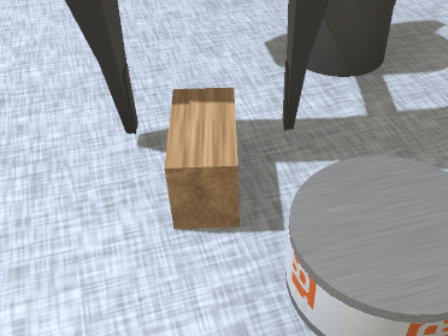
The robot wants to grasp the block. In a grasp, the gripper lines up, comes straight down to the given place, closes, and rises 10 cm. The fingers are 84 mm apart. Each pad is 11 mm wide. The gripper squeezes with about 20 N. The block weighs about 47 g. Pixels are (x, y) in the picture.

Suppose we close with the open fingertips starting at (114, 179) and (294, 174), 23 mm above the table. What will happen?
It's held firmly, and lifts cleanly.
